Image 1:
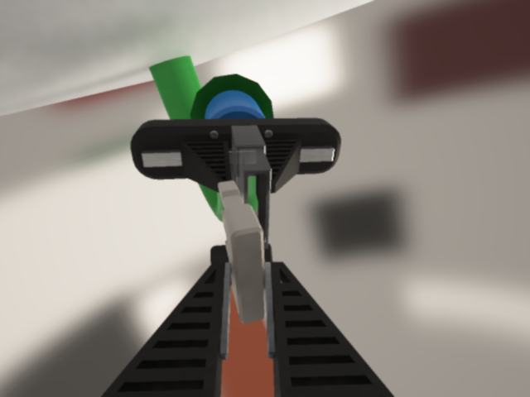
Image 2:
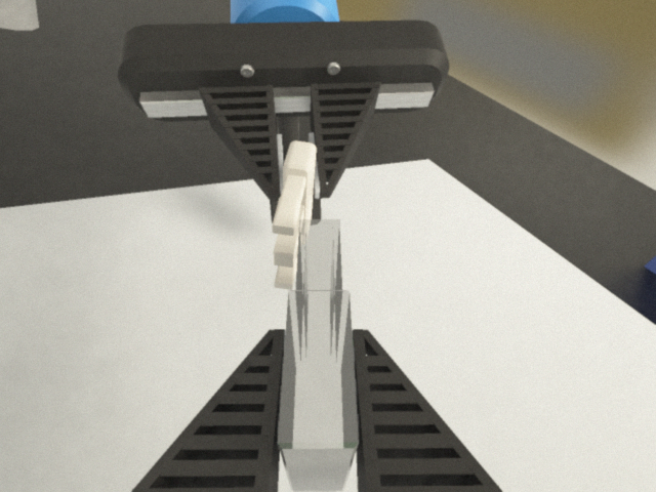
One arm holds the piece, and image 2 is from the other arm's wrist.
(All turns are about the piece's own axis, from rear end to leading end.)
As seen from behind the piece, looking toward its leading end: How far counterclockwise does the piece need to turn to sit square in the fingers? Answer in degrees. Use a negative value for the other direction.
-3.7
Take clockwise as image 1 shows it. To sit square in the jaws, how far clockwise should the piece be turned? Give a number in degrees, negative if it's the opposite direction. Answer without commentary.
3.7
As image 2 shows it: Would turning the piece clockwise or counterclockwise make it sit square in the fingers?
Counterclockwise
